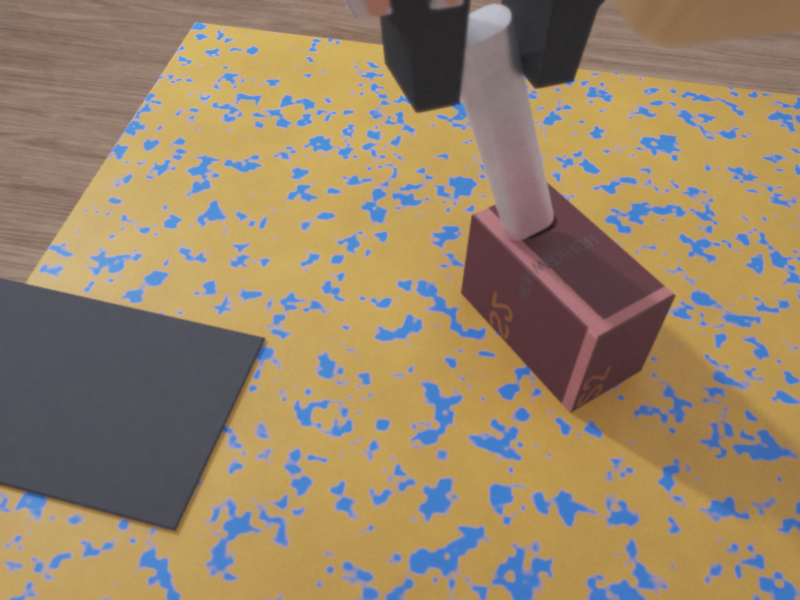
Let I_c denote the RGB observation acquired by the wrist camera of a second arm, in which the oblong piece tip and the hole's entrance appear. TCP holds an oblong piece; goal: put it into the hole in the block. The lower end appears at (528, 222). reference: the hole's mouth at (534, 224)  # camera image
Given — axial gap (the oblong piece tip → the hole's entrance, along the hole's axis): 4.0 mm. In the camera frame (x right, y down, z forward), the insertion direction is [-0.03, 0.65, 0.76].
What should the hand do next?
Tilt the oblong piece's back end 14.4° right and 16.4° away from the camera, pivoting on its lower end. Twist it 12.6° counterclockwise, as seen from its back end. Move the oblong piece 0.18 cm right and 0.41 cm away from the camera. Then guide it straight in.
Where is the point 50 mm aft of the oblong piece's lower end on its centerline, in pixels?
(499, 113)
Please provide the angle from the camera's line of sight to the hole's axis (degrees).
47.2°
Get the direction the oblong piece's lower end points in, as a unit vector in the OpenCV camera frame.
[0.28, 0.45, 0.84]
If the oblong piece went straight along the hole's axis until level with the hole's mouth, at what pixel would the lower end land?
(526, 232)
